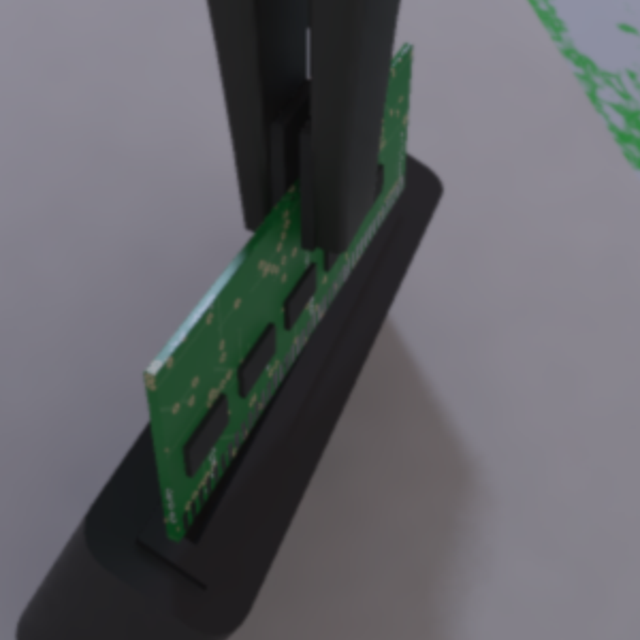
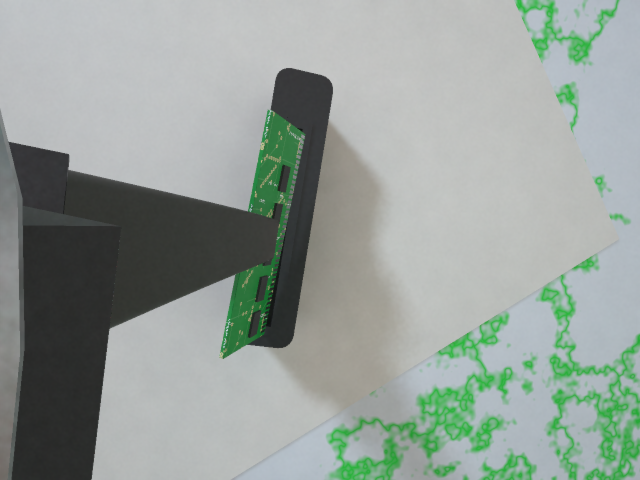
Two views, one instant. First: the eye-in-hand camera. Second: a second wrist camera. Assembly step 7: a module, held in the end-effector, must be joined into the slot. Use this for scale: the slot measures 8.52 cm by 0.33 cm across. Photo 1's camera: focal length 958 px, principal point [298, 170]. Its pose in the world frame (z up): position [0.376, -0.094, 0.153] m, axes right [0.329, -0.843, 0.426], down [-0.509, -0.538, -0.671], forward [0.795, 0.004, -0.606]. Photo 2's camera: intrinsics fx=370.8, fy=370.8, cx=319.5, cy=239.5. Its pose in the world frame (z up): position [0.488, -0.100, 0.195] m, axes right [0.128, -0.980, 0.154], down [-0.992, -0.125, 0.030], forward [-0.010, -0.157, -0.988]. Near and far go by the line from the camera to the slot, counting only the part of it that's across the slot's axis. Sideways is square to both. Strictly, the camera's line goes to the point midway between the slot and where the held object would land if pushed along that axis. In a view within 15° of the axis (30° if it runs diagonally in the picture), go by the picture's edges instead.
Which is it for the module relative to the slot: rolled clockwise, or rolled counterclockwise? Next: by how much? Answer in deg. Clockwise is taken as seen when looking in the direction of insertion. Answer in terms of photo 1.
Clockwise, 3.4°

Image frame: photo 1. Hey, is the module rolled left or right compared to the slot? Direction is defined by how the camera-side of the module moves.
Left

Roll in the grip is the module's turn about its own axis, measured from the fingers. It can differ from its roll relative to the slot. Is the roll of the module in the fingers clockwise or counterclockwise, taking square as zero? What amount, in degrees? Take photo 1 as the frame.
Clockwise, 3.2°

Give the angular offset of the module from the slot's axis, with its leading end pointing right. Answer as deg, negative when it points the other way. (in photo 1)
+25.5

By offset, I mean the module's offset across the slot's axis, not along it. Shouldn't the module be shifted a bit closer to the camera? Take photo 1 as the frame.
No
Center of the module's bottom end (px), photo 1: [309, 329]
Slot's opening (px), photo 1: [300, 336]
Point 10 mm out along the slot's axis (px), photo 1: [326, 301]
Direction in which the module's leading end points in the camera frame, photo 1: [0.01, 0.81, 0.59]
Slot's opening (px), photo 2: [282, 227]
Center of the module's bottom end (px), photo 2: [282, 236]
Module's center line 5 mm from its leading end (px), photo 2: [277, 236]
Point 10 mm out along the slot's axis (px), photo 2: [284, 227]
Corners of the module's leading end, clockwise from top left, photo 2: [300, 138], [304, 139], [265, 329], [261, 328]
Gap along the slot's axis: 6.2 mm
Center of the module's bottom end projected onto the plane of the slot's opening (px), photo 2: [281, 236]
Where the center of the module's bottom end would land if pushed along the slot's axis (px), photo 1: [292, 351]

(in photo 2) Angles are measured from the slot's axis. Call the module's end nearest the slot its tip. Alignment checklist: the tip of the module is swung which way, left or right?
right

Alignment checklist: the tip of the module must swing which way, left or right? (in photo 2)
left
